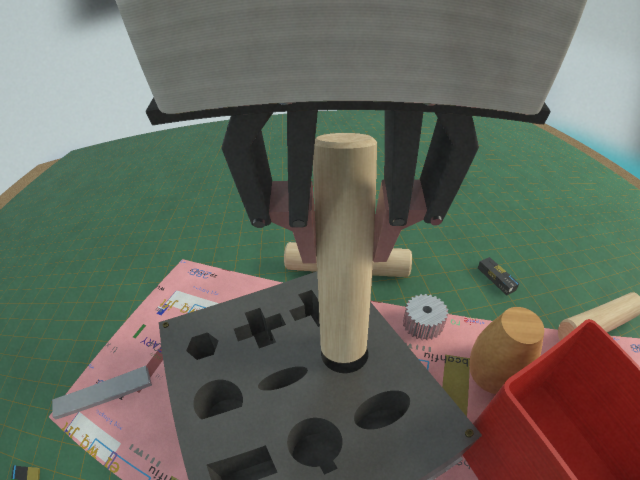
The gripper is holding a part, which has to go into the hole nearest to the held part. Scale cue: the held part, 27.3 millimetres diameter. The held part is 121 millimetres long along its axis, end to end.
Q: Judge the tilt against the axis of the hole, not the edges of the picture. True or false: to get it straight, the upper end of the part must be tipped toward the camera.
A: True

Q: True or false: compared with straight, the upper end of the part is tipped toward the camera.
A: False

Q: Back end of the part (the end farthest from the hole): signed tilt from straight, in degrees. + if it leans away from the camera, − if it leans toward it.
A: 8°
